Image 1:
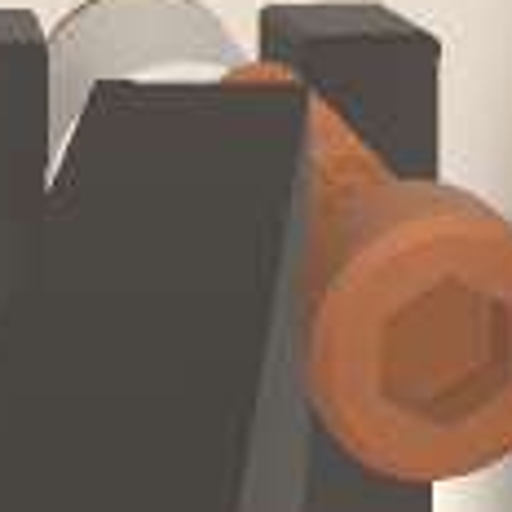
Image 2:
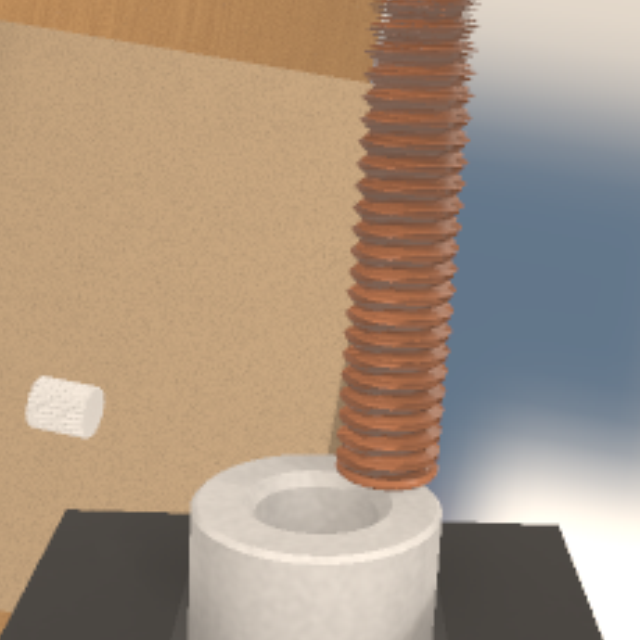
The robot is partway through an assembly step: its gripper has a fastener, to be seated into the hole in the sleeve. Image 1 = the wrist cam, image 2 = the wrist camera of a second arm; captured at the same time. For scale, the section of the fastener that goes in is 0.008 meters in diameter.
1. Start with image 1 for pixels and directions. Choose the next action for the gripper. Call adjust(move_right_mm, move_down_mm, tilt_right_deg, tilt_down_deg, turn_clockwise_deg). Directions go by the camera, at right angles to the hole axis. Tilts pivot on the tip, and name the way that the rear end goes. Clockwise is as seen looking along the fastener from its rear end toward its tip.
adjust(-5.2, 5.0, -1, 0, 0)
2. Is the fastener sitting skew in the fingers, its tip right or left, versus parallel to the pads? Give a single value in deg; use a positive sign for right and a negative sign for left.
-14
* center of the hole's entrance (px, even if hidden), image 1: [182, 190]
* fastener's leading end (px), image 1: [256, 115]
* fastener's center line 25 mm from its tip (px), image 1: [323, 198]
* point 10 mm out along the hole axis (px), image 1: [198, 226]
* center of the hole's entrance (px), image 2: [318, 500]
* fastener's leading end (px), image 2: [386, 471]
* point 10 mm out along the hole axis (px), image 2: [324, 369]
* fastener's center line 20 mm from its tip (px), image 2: [407, 213]
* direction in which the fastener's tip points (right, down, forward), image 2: [-0.09, 0.96, 0.27]
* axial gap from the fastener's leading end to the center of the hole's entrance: 0.2 mm
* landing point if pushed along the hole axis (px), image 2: [386, 474]
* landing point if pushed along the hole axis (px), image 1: [256, 114]
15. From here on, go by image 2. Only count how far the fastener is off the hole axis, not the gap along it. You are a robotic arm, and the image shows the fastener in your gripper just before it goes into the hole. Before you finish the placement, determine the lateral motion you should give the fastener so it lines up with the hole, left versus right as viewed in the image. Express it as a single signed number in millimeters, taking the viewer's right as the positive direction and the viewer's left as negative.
-4.9 mm
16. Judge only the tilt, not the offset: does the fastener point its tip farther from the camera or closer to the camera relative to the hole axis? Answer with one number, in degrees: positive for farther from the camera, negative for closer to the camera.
0
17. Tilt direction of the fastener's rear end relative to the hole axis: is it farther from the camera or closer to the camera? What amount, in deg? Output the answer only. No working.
0 deg
